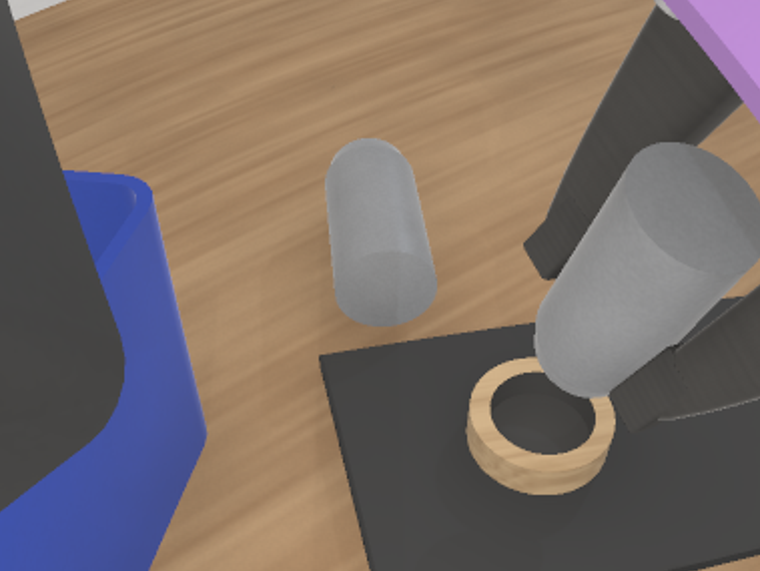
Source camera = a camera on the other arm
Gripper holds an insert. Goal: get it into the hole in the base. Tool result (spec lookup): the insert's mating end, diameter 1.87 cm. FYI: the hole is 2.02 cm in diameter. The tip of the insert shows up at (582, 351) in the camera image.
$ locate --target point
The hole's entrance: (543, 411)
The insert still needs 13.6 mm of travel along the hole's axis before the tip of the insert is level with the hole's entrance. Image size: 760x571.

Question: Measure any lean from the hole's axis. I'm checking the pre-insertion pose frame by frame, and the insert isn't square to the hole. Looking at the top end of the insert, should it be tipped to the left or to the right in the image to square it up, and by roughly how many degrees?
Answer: To the left, about 13°
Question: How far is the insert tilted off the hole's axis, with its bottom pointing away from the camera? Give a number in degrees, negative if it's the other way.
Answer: +14
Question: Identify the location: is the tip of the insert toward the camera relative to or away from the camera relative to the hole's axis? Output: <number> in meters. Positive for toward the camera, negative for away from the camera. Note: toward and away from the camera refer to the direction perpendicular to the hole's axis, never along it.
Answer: -0.004
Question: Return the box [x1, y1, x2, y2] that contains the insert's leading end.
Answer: [535, 308, 627, 397]
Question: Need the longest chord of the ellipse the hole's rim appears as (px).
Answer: 107 px
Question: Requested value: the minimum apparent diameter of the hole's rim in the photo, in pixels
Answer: 81 px
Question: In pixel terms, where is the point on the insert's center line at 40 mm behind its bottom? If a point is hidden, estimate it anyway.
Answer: (678, 230)
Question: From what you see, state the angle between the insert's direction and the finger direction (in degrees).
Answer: 20°
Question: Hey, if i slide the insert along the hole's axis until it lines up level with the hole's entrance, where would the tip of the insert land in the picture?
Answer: (569, 401)
